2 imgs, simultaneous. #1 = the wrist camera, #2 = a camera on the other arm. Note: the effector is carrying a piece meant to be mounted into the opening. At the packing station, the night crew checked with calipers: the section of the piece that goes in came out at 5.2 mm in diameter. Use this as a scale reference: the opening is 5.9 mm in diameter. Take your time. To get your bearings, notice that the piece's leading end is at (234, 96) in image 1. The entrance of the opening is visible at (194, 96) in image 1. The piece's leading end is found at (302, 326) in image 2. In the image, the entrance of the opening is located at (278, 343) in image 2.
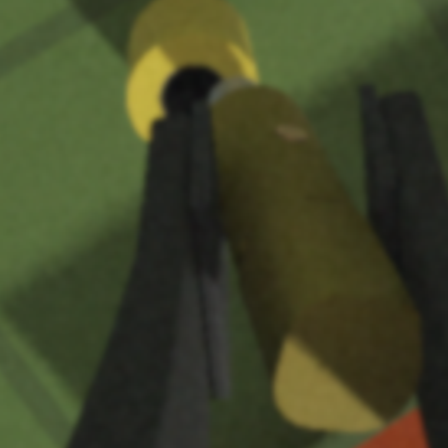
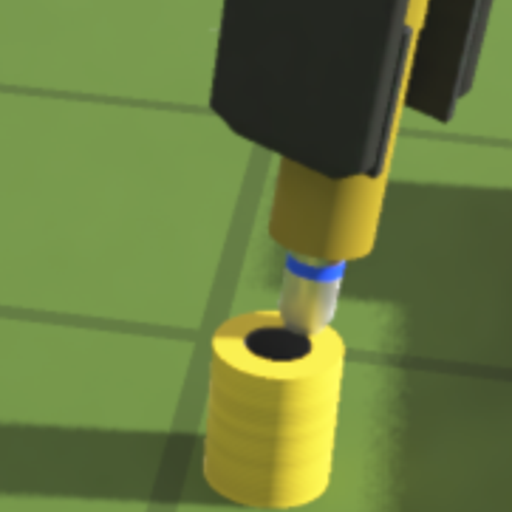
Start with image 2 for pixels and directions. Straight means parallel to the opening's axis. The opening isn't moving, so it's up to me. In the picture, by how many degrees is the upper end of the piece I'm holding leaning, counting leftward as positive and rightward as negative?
-5°
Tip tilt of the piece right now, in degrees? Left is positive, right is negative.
+5°
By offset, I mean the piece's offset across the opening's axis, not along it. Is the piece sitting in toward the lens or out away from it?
out
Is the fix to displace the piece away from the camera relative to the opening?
No
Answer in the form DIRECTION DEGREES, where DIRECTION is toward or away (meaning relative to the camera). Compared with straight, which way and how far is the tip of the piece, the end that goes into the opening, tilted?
toward 4
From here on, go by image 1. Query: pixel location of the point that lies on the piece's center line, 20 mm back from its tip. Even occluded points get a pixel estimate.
(277, 195)
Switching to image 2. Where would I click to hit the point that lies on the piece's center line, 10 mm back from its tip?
(321, 228)
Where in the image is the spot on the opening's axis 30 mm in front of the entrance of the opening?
(308, 34)
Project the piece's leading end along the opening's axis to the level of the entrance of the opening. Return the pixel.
(302, 329)
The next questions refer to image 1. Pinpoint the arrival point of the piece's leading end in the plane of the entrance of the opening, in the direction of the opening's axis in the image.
(233, 95)
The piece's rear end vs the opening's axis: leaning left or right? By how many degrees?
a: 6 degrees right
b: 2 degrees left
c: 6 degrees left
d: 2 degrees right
a
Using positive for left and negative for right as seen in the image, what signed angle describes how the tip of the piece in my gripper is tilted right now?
6°
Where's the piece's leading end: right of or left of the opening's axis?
Right
